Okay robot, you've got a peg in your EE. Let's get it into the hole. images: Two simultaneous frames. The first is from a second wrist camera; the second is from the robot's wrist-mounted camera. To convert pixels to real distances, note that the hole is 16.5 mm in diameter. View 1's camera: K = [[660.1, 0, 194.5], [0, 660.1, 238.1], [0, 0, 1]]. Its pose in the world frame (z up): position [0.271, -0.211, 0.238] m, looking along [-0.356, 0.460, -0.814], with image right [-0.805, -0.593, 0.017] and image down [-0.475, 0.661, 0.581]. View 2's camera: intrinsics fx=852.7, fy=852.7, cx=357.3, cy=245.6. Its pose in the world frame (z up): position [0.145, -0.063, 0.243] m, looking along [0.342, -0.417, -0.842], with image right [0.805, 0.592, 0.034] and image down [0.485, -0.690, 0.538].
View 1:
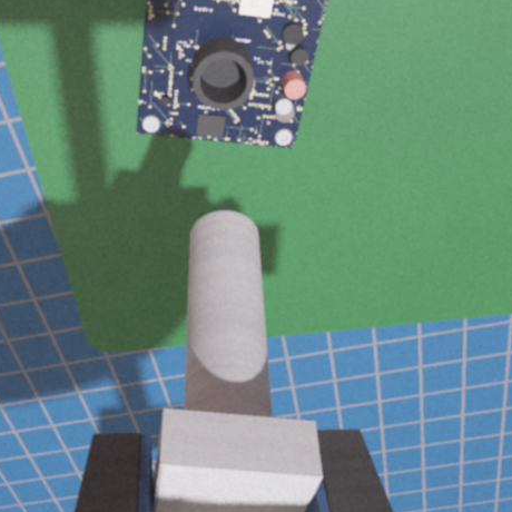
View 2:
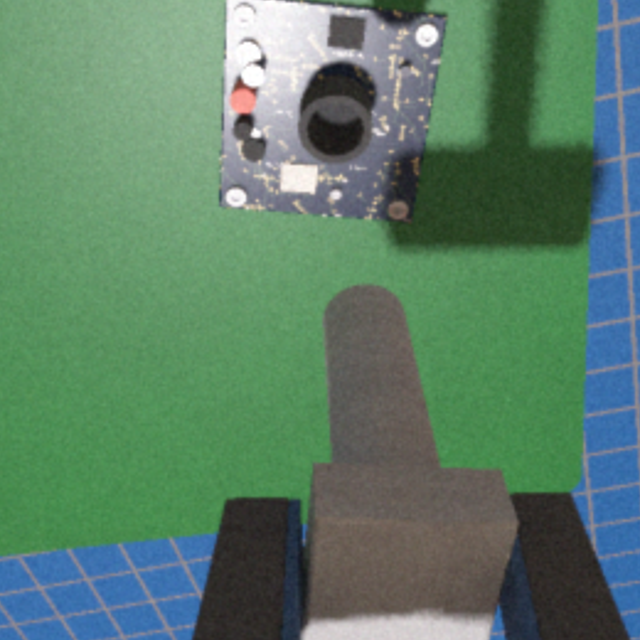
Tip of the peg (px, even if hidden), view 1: x=224, y=232
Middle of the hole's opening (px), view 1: x=223, y=81
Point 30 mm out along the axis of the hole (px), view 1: x=228, y=118
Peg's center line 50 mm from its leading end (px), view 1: x=227, y=411
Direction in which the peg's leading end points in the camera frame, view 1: [0.02, -0.67, 0.74]
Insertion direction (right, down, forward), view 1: [-0.02, -0.58, 0.81]
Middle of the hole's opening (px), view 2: x=335, y=130
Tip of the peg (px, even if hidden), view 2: x=363, y=315
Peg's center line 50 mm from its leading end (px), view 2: x=389, y=491
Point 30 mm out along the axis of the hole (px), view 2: x=336, y=179
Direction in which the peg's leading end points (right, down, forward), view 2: [-0.07, -0.44, 0.89]
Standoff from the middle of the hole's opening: 89.8 mm
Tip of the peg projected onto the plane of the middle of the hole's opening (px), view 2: x=351, y=125
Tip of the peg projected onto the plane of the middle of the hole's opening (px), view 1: x=210, y=85
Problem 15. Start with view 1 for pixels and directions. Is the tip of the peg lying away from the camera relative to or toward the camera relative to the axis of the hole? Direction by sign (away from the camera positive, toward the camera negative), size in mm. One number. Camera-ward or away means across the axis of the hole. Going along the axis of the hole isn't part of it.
0.8
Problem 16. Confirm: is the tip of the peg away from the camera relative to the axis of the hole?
Yes
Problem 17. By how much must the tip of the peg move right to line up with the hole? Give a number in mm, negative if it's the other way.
4.6
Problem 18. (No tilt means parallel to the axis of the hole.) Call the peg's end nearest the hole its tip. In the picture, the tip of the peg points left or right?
right
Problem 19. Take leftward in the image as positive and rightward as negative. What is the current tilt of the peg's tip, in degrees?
-2.9°
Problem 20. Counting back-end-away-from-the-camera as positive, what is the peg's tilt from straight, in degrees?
6.0 degrees
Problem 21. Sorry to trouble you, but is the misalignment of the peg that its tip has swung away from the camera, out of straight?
No
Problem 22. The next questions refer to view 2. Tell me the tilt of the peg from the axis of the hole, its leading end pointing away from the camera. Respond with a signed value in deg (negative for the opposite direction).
6.3
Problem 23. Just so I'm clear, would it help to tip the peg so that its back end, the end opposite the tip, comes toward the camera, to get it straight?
No
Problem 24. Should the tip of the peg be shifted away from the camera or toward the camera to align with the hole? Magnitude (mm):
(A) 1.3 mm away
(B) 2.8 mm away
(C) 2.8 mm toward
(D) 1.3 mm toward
A
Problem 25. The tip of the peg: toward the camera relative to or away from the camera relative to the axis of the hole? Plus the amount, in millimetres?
Toward, 1.3 mm
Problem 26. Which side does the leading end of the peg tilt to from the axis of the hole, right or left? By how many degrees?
Left, 2.3°
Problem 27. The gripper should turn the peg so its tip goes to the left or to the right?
So the tip goes to the right.
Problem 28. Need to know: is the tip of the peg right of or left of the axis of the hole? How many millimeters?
Right, 4.5 mm
